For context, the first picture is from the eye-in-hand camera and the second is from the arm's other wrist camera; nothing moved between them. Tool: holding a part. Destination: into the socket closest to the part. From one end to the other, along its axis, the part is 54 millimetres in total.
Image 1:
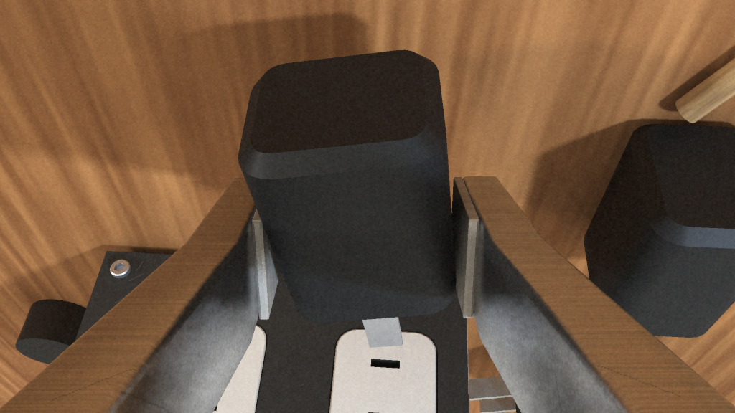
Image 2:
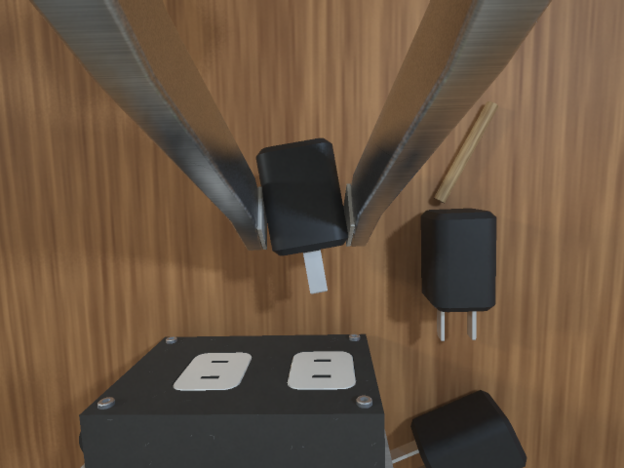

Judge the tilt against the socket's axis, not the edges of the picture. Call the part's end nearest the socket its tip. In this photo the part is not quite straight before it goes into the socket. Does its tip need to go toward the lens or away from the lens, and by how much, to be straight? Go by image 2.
Away from the lens, 6°

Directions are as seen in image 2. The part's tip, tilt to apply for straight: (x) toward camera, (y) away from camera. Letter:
y

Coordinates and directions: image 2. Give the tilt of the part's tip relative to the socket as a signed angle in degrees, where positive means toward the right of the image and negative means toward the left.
+8°

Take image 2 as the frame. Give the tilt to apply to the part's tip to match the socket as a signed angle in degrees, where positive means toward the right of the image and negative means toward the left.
-8°

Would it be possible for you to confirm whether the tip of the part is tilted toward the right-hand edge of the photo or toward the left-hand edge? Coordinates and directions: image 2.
It is tilted toward the right-hand edge.

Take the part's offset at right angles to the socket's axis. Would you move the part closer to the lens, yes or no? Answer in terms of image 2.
Yes

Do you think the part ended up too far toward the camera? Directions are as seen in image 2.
No

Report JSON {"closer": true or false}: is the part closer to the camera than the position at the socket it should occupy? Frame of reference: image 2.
{"closer": false}
